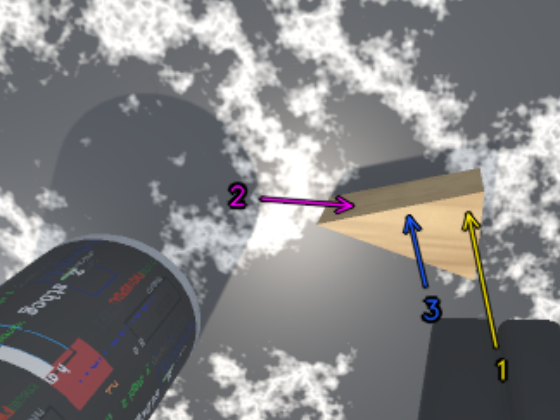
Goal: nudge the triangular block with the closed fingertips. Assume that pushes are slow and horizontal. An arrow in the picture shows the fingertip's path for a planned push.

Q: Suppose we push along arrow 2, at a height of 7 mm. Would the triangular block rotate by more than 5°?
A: No
